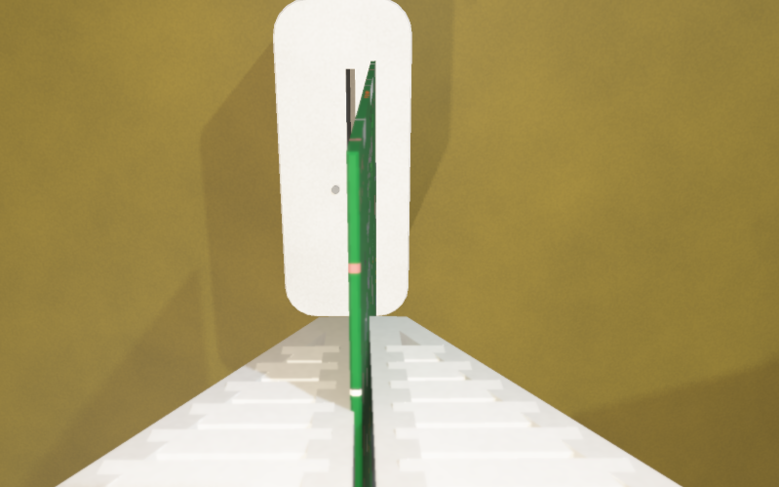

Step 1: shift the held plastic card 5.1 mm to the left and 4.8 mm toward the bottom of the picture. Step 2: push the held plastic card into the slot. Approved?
Yes. It's already straight, so go ahead.

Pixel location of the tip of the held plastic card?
(373, 207)

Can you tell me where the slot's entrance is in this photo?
(351, 189)

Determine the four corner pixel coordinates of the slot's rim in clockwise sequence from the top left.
(345, 70), (355, 69), (357, 296), (349, 296)

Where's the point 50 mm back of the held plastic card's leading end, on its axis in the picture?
(367, 308)

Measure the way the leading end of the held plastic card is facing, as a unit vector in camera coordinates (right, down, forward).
[0.05, -0.36, 0.93]

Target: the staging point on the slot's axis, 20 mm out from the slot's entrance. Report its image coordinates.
(349, 211)

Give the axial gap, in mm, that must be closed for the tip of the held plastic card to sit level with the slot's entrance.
Hard to tell from nearly end-on: roughly 27 to 46 mm. A side view would settle it.

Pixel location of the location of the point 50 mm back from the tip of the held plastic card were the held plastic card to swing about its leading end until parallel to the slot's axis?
(374, 307)

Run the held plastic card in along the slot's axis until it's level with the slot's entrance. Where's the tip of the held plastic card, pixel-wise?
(373, 169)
